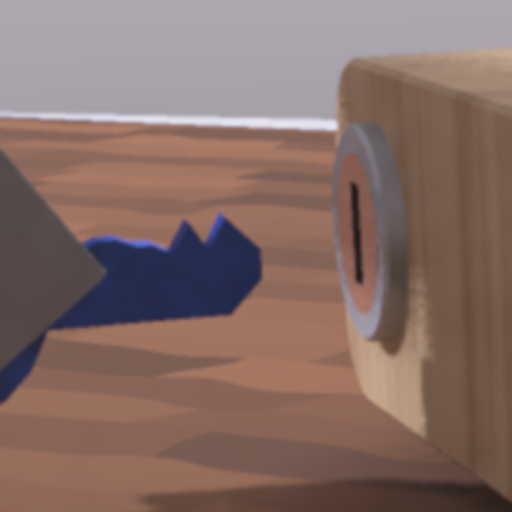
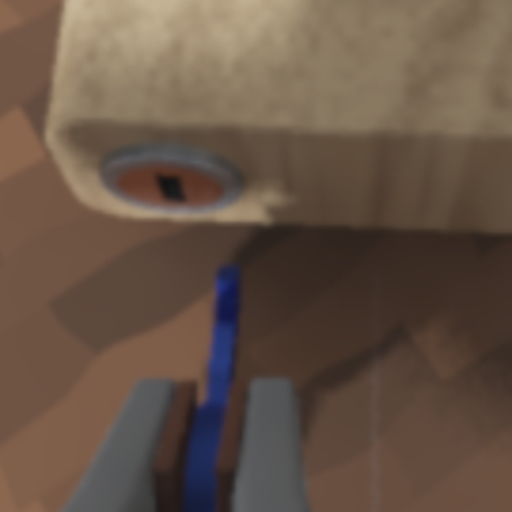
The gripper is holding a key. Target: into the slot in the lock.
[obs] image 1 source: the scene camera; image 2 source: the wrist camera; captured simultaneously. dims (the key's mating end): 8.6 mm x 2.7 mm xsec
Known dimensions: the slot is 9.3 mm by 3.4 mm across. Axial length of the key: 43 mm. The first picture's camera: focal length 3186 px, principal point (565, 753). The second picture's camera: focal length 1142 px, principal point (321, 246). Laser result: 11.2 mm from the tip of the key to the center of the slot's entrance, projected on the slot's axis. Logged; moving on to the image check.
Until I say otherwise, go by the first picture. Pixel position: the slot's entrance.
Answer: (357, 233)

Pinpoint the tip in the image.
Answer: (258, 261)

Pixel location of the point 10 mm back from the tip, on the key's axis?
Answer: (146, 270)

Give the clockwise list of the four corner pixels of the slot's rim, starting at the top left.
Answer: (350, 180), (359, 184), (364, 287), (355, 282)

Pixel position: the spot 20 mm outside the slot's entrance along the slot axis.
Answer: (140, 250)

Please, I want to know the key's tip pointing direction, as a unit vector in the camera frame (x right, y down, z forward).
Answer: [0.95, -0.12, 0.28]

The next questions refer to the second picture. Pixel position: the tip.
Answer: (230, 269)

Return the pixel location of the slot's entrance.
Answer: (171, 188)

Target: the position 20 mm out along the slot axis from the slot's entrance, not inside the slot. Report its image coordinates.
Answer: (156, 328)

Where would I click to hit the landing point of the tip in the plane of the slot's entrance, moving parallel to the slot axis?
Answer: (236, 192)

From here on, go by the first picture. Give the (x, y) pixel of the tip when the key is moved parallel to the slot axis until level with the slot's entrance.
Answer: (382, 251)

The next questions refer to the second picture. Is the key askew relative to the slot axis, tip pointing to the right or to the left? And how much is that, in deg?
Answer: 0 degrees

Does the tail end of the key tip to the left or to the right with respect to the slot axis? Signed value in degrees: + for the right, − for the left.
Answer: 0

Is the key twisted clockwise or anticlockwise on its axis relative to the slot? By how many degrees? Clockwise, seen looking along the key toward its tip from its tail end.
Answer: clockwise, 1 degree

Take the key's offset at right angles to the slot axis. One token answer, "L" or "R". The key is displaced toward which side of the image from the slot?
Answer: R

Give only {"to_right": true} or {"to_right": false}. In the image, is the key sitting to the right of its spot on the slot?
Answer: {"to_right": true}

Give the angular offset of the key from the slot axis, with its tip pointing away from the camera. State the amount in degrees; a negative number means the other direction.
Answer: 0

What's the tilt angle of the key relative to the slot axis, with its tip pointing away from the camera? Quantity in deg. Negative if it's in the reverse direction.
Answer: 0

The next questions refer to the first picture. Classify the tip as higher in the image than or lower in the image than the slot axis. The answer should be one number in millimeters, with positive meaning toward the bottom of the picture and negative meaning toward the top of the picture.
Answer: 1.7

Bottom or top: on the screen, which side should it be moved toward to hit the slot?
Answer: top
